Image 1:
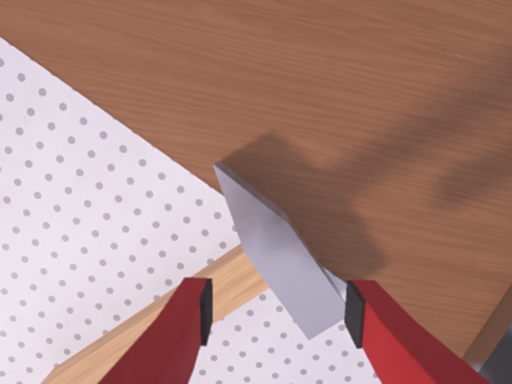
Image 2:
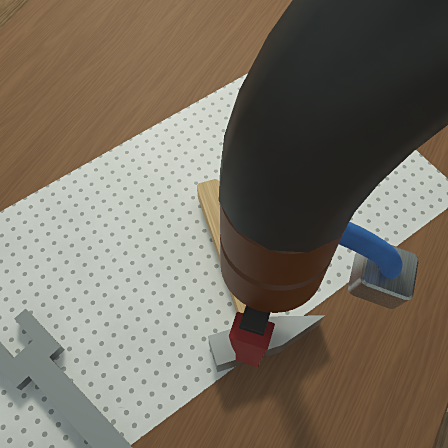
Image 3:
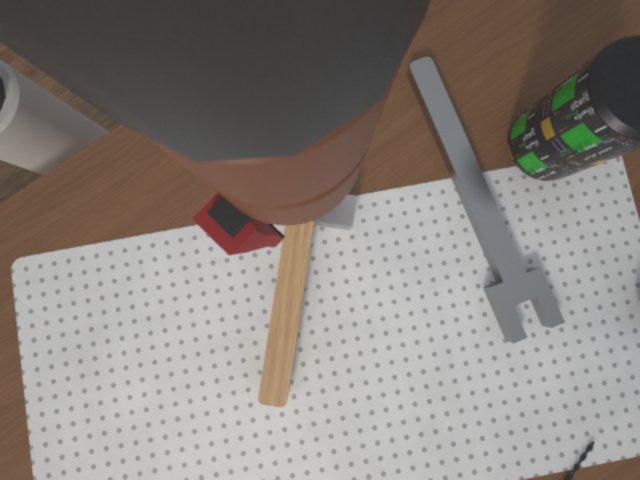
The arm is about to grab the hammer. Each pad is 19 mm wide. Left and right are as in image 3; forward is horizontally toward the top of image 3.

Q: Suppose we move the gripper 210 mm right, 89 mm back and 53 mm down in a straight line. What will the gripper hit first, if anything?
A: The wrench
